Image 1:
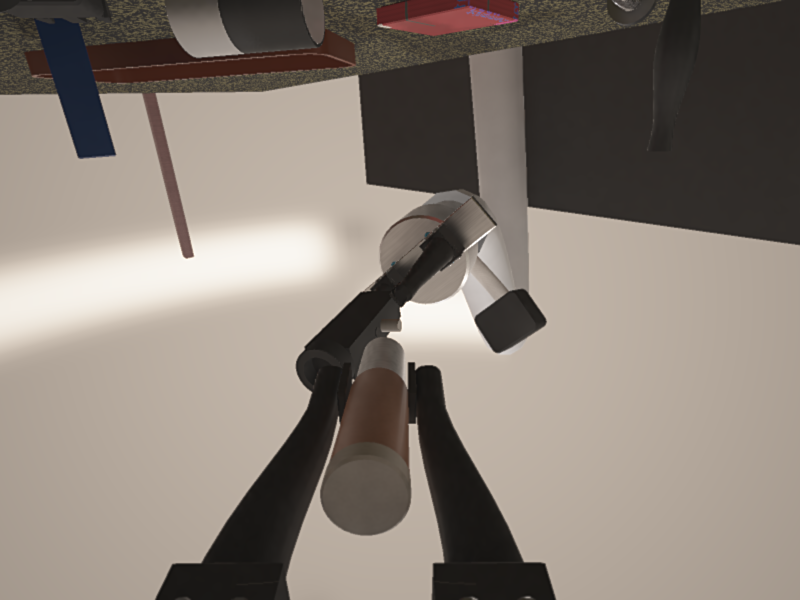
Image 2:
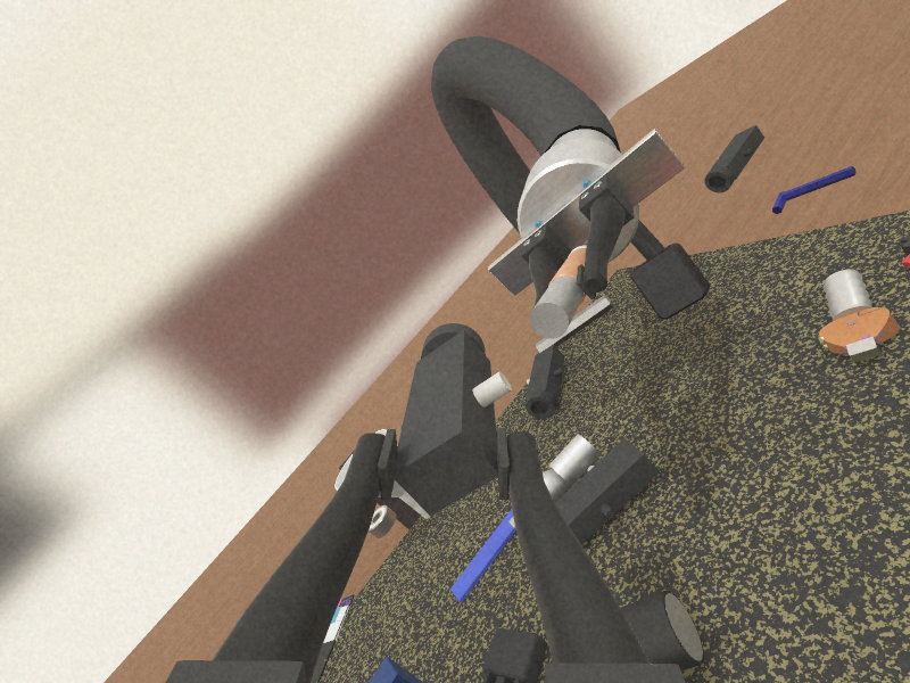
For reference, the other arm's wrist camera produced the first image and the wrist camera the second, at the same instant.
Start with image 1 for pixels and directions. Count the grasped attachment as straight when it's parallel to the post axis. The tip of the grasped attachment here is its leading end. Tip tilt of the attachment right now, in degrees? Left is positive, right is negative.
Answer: +13°
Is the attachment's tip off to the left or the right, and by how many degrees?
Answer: The left, 13°
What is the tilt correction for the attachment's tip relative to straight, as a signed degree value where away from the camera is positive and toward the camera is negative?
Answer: -18°
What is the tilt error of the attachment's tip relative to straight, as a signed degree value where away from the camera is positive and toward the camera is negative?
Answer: +18°
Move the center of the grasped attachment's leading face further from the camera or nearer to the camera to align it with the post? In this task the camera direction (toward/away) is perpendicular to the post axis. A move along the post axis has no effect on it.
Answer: nearer
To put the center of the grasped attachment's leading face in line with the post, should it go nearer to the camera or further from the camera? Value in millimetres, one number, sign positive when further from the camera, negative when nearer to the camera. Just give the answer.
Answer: -23.0
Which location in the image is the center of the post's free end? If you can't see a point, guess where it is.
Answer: [384, 357]
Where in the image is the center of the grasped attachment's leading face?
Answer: [320, 373]
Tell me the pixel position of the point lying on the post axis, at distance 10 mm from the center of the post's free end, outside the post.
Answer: [385, 348]
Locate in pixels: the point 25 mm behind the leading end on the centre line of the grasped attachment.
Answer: [345, 344]
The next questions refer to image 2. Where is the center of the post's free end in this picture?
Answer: [548, 321]
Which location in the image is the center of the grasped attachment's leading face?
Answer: [453, 352]
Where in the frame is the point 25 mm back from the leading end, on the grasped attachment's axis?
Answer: [451, 384]
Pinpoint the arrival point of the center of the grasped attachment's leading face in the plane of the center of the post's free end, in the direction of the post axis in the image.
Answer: [475, 328]
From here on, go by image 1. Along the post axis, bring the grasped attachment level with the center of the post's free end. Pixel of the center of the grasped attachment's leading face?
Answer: [309, 396]
